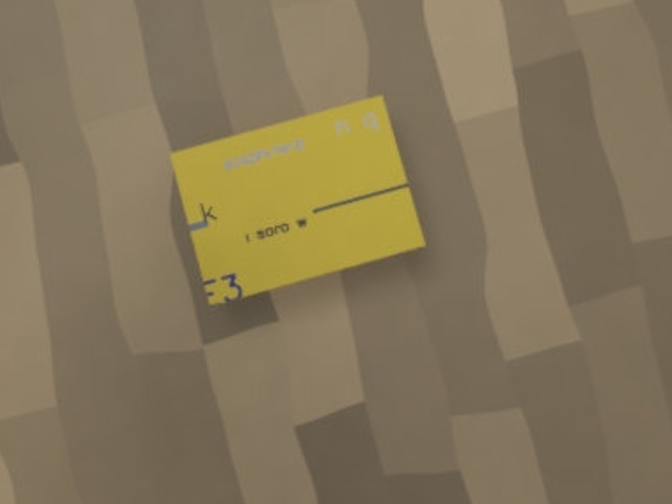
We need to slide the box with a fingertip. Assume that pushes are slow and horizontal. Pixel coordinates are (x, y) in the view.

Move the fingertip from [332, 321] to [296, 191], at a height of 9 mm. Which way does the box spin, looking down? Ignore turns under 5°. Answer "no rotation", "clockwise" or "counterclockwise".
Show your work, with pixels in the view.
In the view, it goes mostly up.
The center of mass is at [299, 202].
The push's line passes through the center of mass.
Pushing up, through the center of mass, slides it with almost no turn.
Answer: no rotation
